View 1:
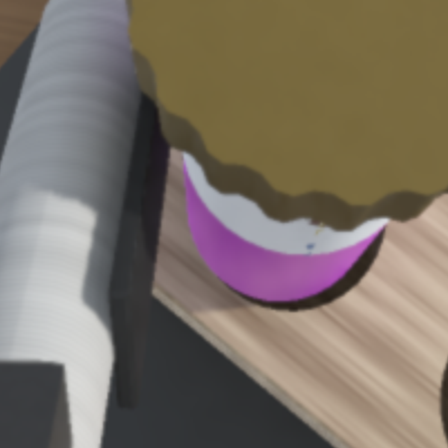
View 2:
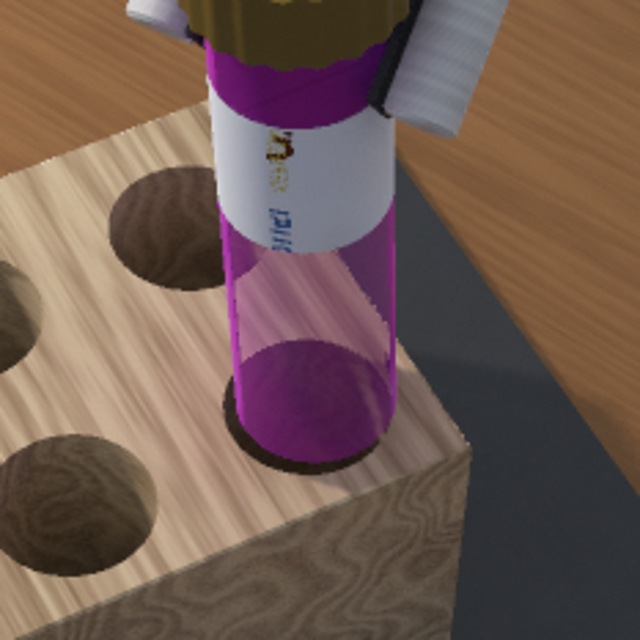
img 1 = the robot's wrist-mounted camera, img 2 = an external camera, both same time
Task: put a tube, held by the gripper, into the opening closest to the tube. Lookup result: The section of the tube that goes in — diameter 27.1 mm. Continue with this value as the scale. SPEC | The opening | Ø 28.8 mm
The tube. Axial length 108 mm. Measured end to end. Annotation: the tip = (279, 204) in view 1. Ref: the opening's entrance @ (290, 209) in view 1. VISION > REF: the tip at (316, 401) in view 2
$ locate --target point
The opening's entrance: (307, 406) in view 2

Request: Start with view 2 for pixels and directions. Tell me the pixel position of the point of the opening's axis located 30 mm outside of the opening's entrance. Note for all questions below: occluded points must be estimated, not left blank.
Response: (311, 293)
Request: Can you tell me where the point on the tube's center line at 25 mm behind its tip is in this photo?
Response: (311, 305)
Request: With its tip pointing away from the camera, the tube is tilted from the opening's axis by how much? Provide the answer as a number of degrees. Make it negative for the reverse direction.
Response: -1
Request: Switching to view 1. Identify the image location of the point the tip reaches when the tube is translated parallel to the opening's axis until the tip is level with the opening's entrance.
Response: (279, 207)
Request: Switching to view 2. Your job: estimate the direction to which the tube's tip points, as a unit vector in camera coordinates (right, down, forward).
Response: [0.02, 0.54, 0.84]
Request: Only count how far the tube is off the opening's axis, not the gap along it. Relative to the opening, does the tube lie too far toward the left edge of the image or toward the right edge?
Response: It lies too far toward the right edge.
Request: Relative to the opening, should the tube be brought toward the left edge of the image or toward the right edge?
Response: It should be brought toward the left edge.
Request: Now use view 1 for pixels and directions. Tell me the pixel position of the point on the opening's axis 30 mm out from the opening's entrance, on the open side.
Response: (291, 172)
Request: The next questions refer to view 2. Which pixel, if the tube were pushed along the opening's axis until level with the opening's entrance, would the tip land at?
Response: (315, 410)
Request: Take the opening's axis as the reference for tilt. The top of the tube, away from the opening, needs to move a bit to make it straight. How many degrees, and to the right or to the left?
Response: 3° to the right
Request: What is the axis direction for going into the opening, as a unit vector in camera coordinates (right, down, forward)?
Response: [-0.03, 0.53, 0.85]
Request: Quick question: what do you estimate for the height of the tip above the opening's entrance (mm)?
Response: 3
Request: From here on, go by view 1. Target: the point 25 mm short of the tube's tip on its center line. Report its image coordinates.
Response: (288, 173)
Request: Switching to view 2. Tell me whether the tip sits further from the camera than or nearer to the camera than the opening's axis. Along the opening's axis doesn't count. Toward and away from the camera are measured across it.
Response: Nearer
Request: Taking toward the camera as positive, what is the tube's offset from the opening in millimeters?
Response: 1 mm
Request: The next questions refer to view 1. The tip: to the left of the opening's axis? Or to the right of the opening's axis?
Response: Left
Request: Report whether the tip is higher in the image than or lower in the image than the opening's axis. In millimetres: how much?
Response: 0 mm
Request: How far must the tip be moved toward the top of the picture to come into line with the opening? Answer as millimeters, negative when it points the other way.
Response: 0
